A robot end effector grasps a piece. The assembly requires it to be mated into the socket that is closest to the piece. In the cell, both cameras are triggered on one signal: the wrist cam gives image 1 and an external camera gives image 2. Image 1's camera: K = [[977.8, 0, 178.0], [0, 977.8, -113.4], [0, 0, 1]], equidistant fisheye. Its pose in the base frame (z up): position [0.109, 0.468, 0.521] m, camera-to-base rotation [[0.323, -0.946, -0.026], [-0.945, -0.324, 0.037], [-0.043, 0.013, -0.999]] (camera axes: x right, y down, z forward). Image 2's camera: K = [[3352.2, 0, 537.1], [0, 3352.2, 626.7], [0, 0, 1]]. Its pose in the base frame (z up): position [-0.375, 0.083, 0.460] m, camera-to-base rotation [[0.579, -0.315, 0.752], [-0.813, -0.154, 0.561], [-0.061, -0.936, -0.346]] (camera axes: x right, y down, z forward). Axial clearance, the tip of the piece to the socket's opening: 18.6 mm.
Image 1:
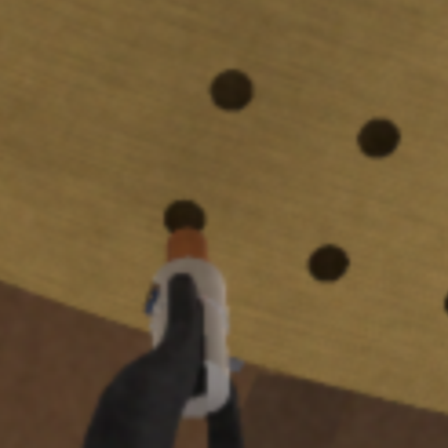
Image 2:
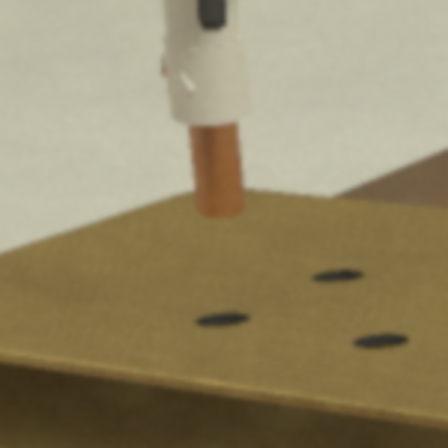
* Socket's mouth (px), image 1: (184,219)
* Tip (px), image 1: (187,245)
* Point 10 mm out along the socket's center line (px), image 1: (182,235)
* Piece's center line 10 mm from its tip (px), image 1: (187,269)
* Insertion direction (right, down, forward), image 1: [0.04, -0.01, 1.00]
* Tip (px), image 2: (221,210)
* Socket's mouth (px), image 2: (222,319)
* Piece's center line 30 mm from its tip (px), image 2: (204,36)
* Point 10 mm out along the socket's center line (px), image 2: (217,262)
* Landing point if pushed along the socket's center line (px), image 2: (231,318)
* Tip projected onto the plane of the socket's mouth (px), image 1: (190,214)
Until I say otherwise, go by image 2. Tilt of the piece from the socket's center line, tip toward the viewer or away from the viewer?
Away
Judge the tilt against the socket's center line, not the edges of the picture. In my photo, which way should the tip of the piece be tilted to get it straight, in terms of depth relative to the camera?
Toward the camera
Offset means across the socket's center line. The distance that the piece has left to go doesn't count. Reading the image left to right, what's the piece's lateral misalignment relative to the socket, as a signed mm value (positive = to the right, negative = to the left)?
+2 mm
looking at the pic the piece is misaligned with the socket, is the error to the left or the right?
to the right
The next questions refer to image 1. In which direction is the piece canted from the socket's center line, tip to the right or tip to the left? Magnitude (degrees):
Left, 3 degrees
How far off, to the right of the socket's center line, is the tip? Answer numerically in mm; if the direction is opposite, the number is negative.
+1
